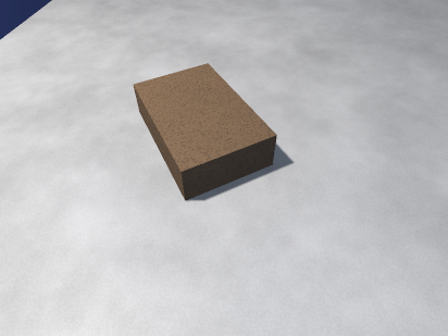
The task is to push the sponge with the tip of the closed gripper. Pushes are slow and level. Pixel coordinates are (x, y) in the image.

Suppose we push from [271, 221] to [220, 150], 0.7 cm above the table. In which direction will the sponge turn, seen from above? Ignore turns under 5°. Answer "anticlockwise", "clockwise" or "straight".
straight
